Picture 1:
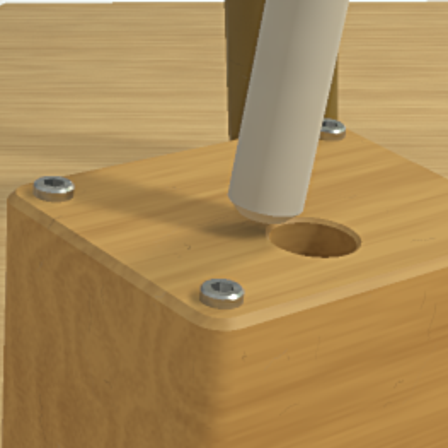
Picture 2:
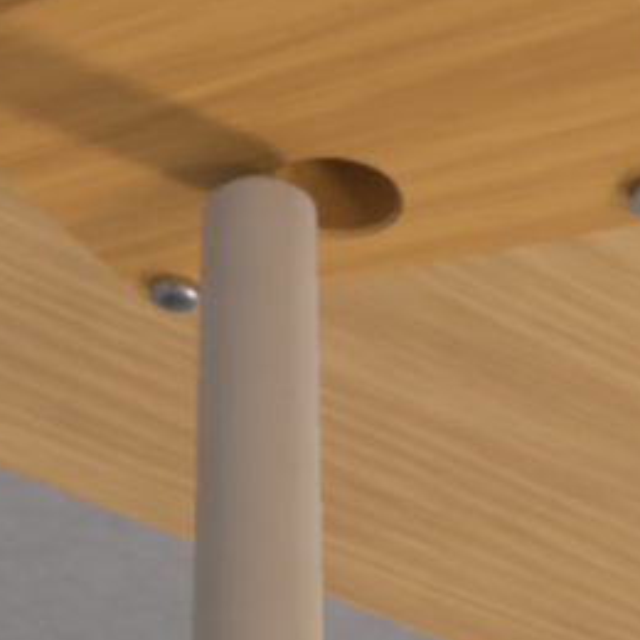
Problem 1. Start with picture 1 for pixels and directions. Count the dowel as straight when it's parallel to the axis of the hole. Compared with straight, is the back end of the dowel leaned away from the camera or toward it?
Away from the camera
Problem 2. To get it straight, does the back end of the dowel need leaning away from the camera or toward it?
Toward the camera
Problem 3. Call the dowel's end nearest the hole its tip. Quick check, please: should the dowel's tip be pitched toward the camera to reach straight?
No
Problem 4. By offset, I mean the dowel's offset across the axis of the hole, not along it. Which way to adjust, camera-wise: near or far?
Near.
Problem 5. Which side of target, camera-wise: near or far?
Far.
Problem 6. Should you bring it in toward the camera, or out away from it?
In toward the camera
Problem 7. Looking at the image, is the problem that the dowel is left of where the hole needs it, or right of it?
It's left of it.
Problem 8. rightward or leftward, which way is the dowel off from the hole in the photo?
leftward
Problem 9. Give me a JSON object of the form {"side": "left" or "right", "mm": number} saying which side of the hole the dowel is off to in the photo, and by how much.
{"side": "left", "mm": 6.9}
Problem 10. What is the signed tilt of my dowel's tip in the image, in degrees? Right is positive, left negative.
-5°
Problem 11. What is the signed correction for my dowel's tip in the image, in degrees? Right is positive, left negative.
5°
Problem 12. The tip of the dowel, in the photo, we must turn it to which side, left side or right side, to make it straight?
right
